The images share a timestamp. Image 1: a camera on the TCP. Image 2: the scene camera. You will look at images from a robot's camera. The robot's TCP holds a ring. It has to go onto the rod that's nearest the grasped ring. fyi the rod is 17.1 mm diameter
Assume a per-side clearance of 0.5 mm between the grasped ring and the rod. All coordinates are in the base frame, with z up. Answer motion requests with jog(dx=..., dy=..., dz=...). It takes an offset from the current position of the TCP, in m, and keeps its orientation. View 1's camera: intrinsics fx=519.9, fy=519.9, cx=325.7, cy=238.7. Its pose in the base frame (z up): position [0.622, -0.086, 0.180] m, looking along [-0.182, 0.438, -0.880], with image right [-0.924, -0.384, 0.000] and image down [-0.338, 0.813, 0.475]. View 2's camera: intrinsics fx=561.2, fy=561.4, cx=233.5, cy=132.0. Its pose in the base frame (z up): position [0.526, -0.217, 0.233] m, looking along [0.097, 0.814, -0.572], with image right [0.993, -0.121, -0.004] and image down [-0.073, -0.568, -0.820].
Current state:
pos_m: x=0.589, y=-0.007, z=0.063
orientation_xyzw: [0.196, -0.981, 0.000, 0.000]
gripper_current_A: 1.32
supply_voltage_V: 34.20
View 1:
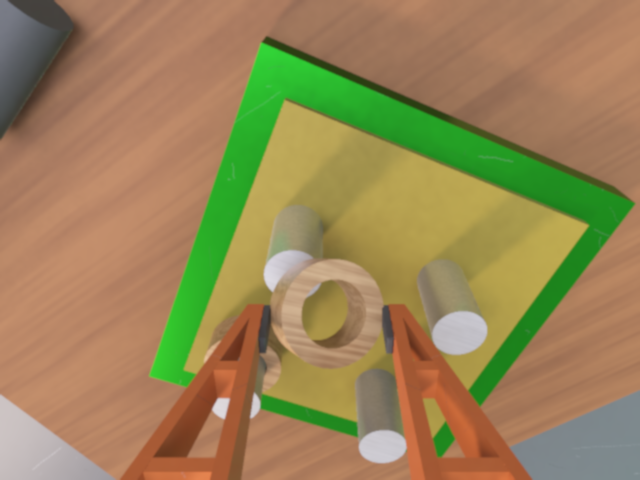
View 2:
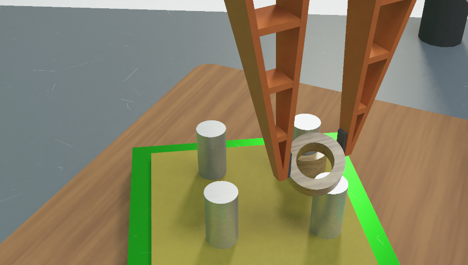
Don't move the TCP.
jog(dx=0.000, dy=0.000, dz=0.000)
